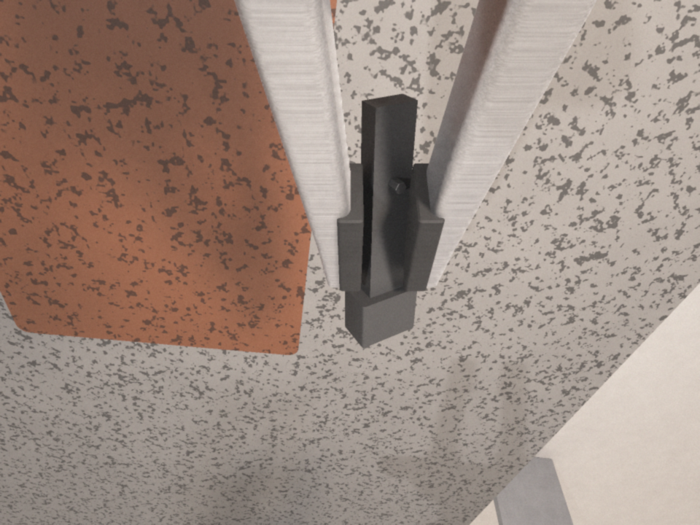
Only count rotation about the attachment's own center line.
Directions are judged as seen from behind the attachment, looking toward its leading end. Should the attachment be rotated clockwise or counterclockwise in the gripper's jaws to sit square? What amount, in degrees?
clockwise, 30 deg
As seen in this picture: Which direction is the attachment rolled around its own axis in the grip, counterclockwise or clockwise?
counterclockwise
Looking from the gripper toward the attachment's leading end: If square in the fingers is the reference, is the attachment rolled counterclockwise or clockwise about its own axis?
counterclockwise
